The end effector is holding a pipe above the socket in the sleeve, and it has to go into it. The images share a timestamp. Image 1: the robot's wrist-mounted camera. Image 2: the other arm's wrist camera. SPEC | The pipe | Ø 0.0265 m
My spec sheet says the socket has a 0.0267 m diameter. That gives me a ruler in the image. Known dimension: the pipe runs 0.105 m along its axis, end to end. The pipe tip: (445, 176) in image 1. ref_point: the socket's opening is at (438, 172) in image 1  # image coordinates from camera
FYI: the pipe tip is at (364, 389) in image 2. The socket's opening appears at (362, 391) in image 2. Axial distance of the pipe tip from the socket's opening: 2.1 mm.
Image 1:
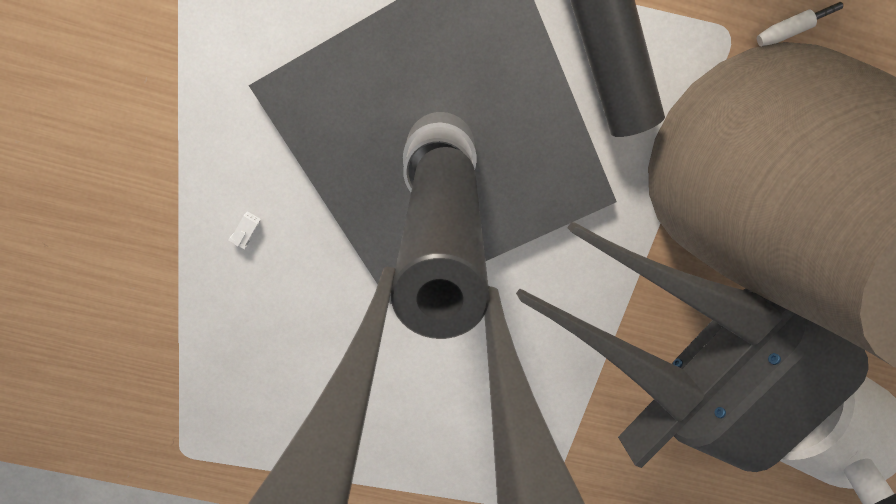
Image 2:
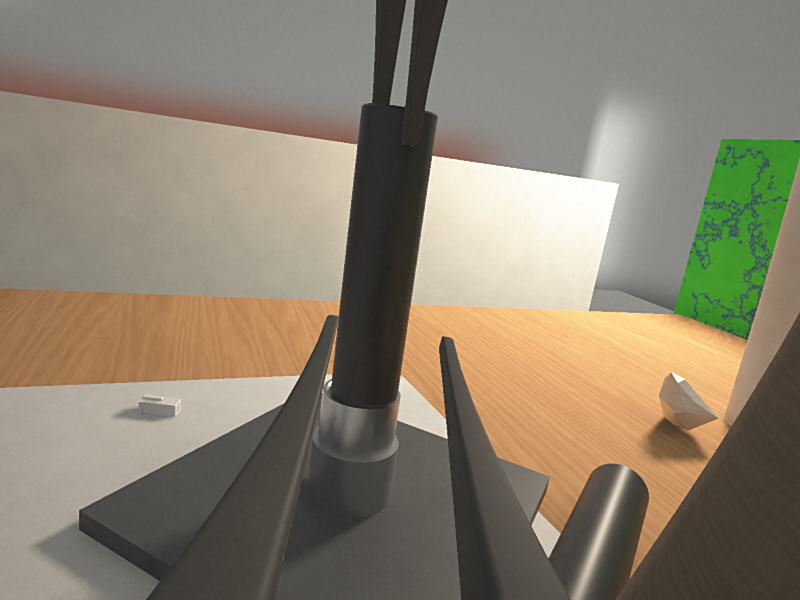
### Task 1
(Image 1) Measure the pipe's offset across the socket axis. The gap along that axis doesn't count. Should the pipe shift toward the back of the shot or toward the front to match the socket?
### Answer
Toward the front

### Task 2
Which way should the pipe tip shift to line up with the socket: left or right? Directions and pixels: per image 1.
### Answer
Left

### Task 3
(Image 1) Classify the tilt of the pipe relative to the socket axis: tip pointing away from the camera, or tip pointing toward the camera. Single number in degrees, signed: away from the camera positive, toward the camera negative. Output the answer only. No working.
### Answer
0
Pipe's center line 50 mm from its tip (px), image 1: (443, 220)
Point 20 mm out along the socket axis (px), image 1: (437, 187)
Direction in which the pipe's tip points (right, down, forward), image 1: [0.01, -0.43, 0.90]
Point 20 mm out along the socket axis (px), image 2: (368, 344)
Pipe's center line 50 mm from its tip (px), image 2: (380, 265)
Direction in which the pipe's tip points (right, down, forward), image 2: [-0.13, 0.96, 0.25]
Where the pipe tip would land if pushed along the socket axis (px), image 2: (363, 394)
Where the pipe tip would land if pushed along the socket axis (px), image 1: (445, 175)
